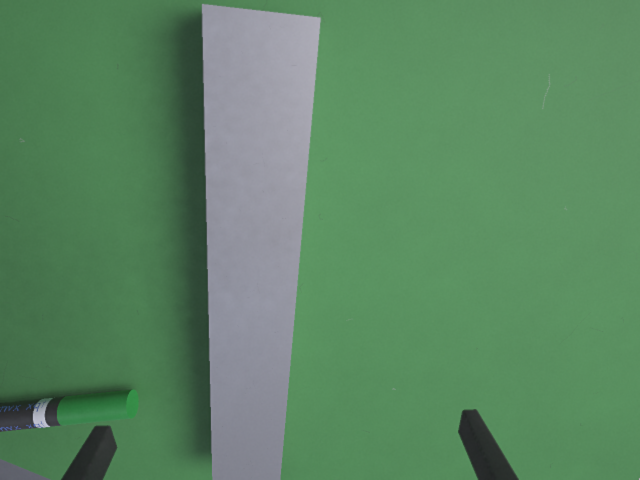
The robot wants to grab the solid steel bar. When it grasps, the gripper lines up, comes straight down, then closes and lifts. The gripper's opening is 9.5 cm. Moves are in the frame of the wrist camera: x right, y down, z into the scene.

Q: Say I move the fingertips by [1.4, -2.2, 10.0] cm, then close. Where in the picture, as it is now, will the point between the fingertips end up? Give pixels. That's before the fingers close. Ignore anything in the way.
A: [330, 297]

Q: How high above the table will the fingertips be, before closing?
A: 1.2 cm

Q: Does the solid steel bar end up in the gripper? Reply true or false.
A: false

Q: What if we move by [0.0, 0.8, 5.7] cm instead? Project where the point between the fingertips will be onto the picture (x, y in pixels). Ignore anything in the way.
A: [300, 386]

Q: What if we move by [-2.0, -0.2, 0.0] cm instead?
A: [218, 421]
